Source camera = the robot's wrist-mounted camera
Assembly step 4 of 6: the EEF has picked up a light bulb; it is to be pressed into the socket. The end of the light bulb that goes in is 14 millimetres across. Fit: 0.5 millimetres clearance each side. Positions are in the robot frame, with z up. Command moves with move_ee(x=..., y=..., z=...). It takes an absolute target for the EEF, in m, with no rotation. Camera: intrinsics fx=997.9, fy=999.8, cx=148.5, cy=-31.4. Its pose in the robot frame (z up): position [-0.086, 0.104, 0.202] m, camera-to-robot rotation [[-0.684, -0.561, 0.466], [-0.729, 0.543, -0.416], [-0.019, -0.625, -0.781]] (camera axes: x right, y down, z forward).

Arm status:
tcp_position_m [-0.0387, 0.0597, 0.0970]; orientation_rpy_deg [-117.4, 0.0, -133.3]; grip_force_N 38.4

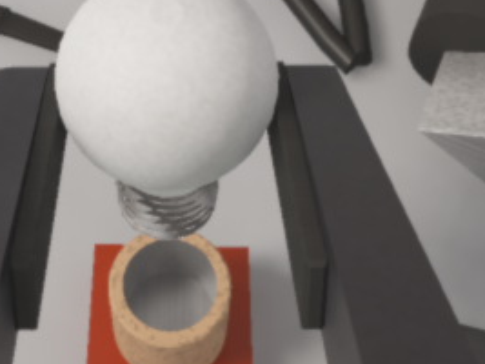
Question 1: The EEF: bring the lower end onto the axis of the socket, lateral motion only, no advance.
move_ee(x=-0.0400, y=0.0607, z=0.0970)
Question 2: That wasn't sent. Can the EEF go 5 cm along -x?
move_ee(x=-0.0887, y=0.0597, z=0.0970)
